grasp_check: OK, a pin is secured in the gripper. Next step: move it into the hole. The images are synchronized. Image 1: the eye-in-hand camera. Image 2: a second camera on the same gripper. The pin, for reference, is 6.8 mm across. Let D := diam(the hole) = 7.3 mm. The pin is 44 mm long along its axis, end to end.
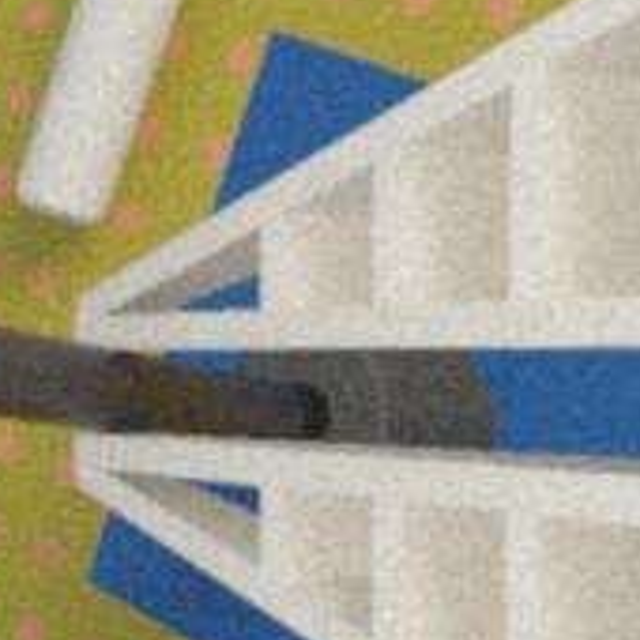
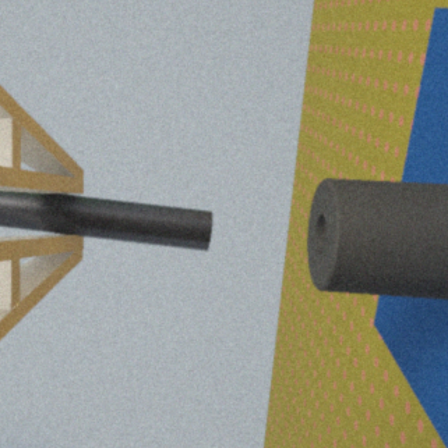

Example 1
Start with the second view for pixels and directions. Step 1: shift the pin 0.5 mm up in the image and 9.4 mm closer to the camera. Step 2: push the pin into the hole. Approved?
No. That move goes the wrong way. Swing the pin's back end 3.5° down in the image, pivoting on its tip. Shift the pin 0.5 mm up in the image and 9.4 mm farther from the camera. Then push it straight in.
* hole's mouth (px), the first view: (300, 417)
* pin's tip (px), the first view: (271, 418)
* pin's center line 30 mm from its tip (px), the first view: (75, 384)
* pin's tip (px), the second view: (209, 231)
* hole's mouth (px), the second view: (320, 234)
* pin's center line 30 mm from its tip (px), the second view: (29, 210)
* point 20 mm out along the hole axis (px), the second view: (204, 227)
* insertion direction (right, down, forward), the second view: [0.99, 0.06, -0.11]
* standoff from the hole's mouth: 20.1 mm
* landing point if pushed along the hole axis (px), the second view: (335, 238)
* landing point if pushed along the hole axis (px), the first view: (380, 423)
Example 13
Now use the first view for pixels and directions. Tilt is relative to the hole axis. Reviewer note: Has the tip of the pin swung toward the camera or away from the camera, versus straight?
The tip has swung 1.7° away from the camera.
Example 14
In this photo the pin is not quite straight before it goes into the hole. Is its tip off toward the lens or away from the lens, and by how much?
Away from the lens, 1.7°
